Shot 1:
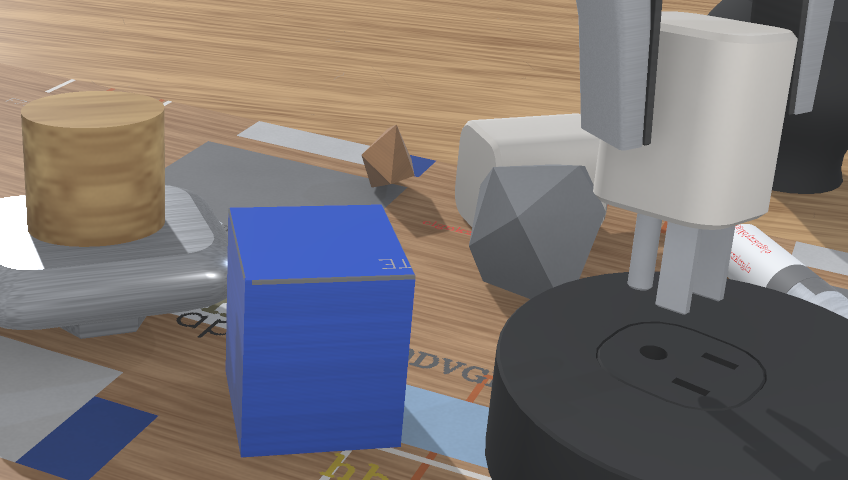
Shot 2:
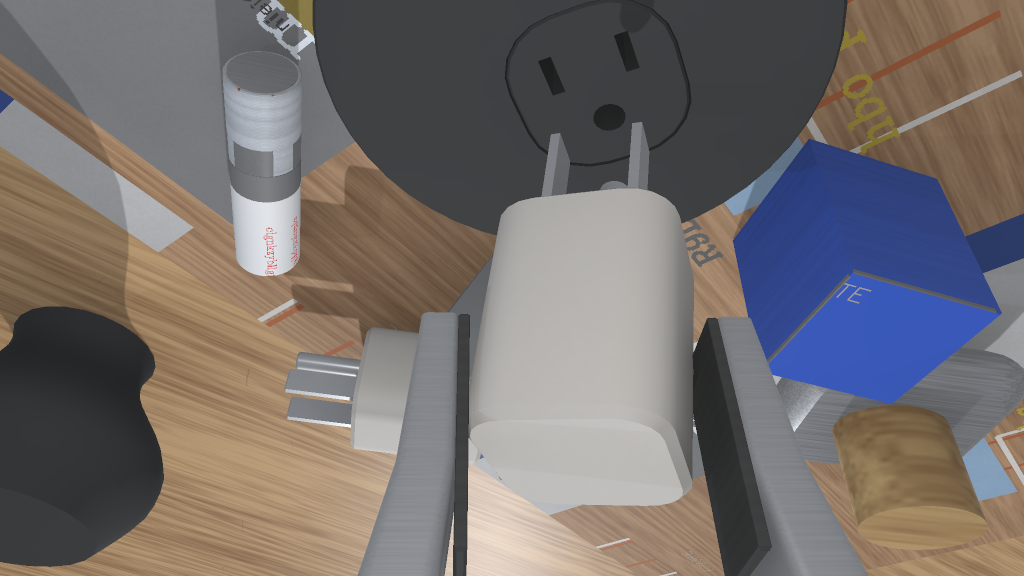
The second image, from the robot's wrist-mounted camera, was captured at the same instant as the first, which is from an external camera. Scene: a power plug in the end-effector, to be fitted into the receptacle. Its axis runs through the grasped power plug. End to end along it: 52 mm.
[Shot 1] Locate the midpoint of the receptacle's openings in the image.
(681, 363)

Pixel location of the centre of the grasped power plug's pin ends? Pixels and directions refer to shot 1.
(665, 295)

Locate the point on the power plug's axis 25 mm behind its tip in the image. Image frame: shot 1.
(685, 167)

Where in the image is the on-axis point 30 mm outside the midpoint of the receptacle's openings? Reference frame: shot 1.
(708, 221)

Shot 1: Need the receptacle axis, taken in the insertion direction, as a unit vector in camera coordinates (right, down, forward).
[-0.08, 0.90, 0.43]

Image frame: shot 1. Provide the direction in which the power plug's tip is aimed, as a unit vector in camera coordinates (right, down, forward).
[-0.09, 0.95, 0.28]

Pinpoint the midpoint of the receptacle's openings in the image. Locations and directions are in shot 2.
(598, 89)

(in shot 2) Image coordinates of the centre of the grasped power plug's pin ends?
(607, 164)

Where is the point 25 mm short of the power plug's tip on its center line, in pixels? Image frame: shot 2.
(595, 291)

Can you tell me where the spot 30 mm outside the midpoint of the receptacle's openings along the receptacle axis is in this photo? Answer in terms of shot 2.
(604, 212)

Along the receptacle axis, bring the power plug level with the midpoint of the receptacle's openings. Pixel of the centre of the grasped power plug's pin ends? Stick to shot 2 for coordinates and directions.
(604, 118)

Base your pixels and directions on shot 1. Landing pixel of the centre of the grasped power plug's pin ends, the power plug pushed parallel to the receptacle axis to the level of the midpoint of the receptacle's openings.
(655, 351)

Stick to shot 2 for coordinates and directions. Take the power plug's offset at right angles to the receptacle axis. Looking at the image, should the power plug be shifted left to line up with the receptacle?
Yes

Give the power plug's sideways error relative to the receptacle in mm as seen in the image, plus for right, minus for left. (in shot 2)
+0.7 mm

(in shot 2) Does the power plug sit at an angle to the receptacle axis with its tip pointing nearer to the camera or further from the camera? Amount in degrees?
7° nearer

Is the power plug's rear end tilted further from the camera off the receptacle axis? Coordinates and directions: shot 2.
yes

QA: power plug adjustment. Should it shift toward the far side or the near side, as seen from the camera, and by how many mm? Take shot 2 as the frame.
Near side, 5.9 mm

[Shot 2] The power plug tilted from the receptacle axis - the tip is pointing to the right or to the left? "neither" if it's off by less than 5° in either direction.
right

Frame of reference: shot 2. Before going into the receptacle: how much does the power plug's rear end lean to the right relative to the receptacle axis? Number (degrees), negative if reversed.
-6

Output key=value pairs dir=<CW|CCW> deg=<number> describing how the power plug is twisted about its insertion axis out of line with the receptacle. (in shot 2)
dir=CW deg=5

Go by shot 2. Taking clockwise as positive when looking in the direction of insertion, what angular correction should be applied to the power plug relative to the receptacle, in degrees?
-5°

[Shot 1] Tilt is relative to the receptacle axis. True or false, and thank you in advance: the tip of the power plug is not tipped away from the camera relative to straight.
True

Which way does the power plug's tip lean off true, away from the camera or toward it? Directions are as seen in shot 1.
Toward
